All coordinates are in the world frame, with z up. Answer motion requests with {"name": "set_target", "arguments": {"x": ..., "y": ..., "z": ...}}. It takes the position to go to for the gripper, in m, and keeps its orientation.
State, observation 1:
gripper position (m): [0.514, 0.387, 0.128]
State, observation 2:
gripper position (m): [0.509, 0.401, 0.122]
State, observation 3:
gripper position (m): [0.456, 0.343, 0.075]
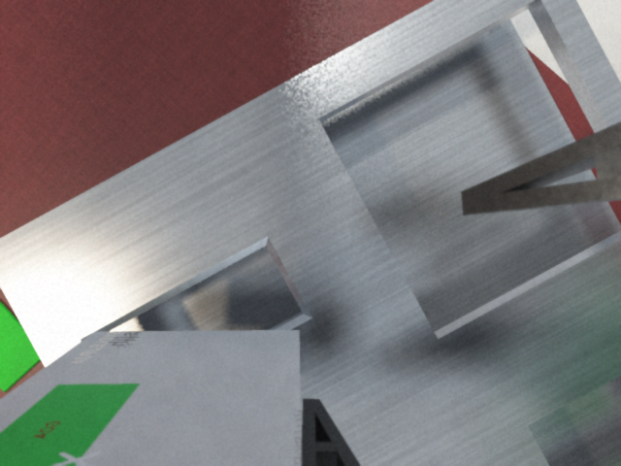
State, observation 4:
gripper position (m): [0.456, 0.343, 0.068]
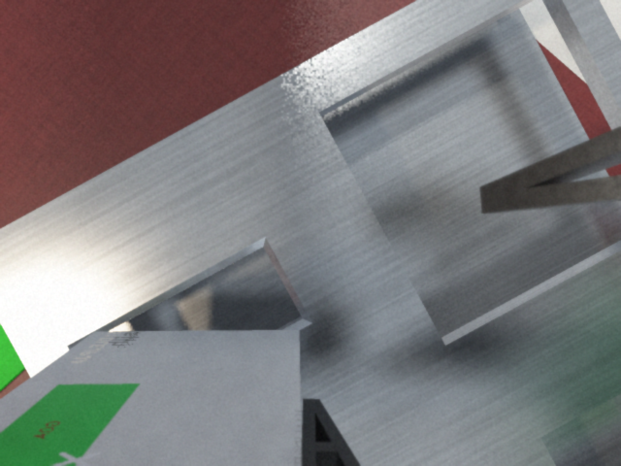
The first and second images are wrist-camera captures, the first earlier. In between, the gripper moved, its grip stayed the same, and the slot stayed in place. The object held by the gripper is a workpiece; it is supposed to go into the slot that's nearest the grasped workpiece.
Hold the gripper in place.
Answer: {"name": "set_target", "arguments": {"x": 0.456, "y": 0.343, "z": 0.068}}

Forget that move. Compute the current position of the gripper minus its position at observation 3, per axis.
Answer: [0.000, 0.000, -0.007]
